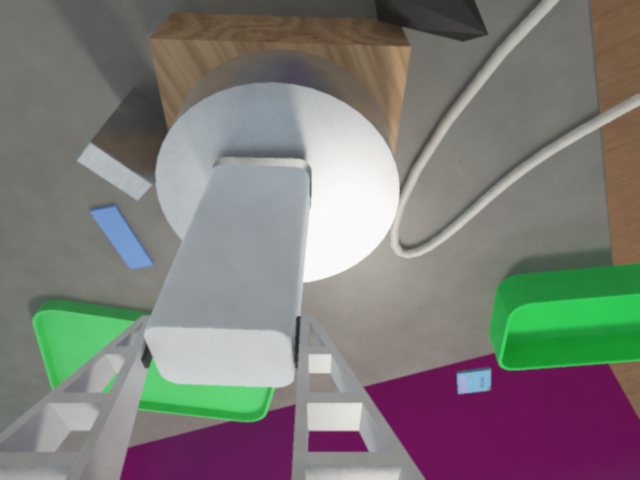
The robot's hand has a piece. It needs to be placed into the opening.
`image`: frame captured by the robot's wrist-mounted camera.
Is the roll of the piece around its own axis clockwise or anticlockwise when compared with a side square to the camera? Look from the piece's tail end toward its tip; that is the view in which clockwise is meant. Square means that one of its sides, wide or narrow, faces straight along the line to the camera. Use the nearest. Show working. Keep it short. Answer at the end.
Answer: Across its tip, its midline runs from [214, 193] to [309, 195]
Square to the camera, that would run from [214, 182] to [308, 206]
So it's rolled about 16° anticlockwise
So: Anticlockwise
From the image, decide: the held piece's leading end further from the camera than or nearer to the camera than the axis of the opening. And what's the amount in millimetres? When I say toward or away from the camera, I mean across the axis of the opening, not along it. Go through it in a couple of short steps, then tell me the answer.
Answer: Tip at [261, 194], opening at [263, 188]
Gap along the axis ≈ 6.9 mm
Pushed straight in, it lands at [263, 185]
Its miss has a component of 2.2 px nearer to the camera
Scale that way ≈ 1.77 px/mm
Offset = 2.2 / 1.77 = 1.2 mm
So: 1.2 mm nearer
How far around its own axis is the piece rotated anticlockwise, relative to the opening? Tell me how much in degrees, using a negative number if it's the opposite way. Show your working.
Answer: Across its tip, its midline runs from [214, 193] to [309, 195]
Matched to the opening, that would run from [214, 192] to [309, 196]
So it's rolled about 2° anticlockwise
So: 2
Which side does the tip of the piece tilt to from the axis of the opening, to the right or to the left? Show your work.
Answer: Tip at [261, 194]
50 mm back along its center line: [242, 272]
If it were straight, that would be at [248, 272]
The difference has a component of 5.5 px to the left
At about 2.74 px/mm, that's 5.5 / 2.74 = 2.0 mm
Its tail end leans asin(2.0 / 50) = 2° that way, so its tip points to the right
So: Right
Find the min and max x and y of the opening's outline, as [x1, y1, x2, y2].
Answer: [210, 156, 312, 216]
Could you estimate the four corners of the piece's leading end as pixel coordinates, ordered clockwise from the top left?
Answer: [208, 164], [309, 166], [310, 222], [219, 219]
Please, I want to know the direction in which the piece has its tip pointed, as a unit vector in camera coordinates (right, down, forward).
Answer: [0.04, -0.66, 0.75]
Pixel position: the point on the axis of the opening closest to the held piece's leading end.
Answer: [262, 196]
